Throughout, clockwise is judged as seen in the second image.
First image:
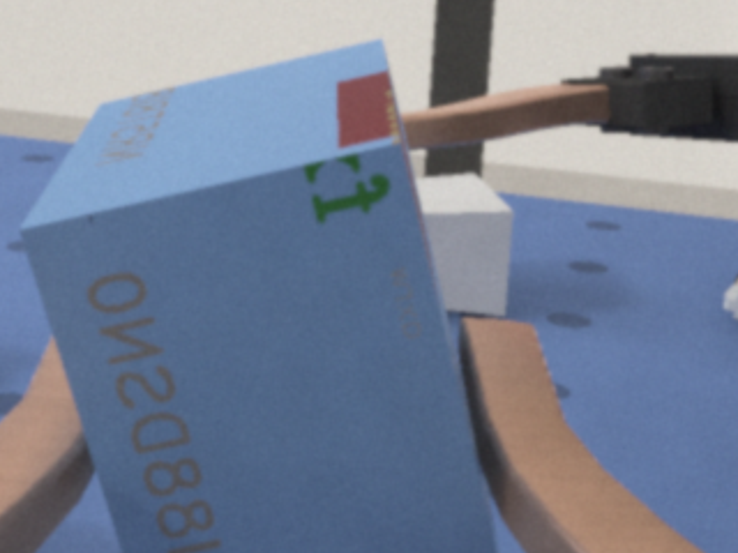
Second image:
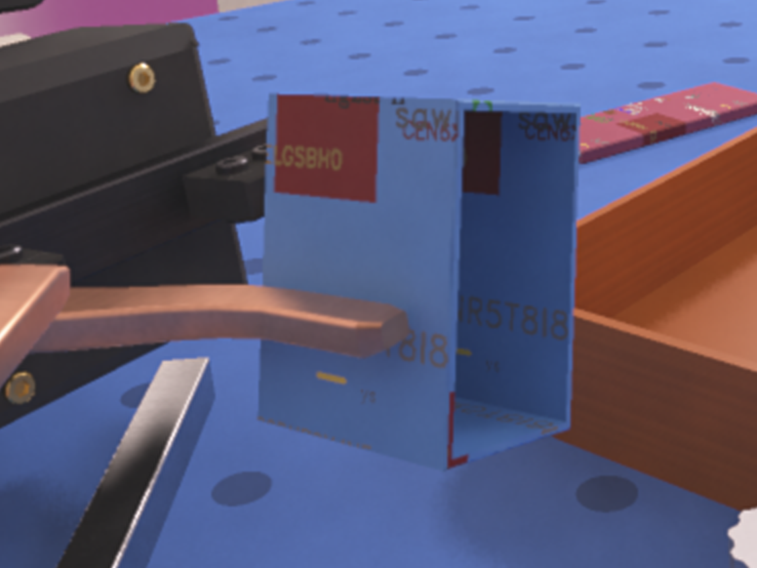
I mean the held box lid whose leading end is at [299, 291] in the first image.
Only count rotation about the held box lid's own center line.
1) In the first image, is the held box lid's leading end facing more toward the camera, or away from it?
Away
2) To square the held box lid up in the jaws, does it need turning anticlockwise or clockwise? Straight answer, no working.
Anticlockwise
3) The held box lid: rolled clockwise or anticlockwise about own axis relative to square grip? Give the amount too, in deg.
Clockwise, 17 degrees
